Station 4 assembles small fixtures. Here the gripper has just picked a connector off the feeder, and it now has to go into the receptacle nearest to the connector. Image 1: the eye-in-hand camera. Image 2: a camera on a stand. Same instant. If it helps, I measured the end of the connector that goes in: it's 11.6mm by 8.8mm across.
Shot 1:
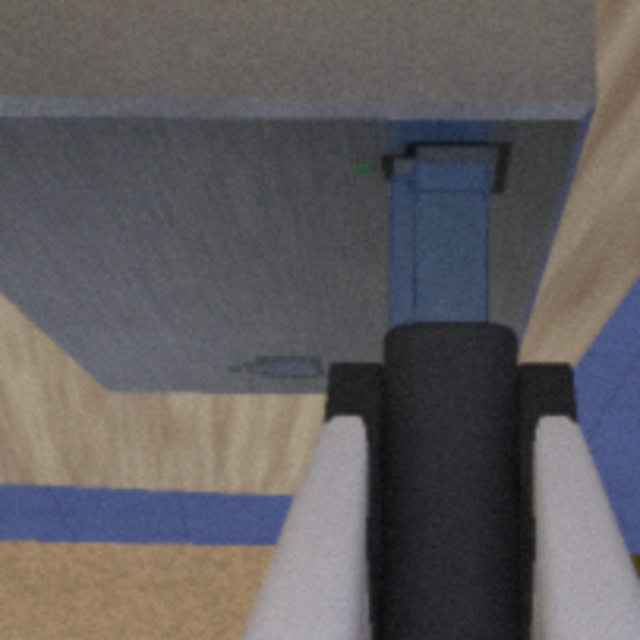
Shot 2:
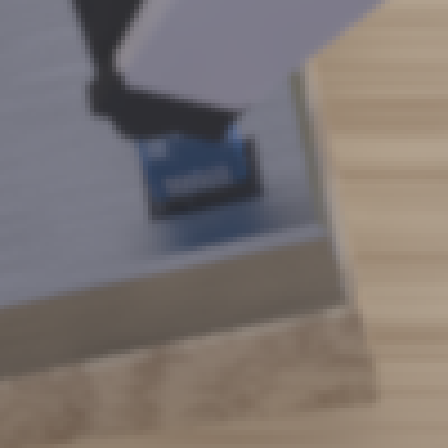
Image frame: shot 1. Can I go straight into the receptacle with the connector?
Not yet. Shift the connector 1 mm to the right. Then guide it straight in.

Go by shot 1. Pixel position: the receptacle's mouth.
(456, 168)

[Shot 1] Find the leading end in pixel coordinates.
(450, 181)

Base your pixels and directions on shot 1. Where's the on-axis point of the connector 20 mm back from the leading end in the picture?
(450, 394)

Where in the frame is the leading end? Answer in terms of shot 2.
(197, 170)

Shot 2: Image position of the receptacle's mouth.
(202, 178)

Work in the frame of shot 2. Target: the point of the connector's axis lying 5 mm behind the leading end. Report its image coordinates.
(190, 146)

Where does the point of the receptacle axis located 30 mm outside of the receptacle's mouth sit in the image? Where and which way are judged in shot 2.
(157, 29)

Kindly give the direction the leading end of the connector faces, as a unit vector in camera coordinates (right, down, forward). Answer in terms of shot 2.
[0.16, 0.65, 0.74]

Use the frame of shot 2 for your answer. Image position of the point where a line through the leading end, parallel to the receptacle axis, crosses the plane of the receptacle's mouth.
(199, 175)

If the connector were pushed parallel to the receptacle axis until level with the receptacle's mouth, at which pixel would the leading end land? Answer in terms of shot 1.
(450, 169)
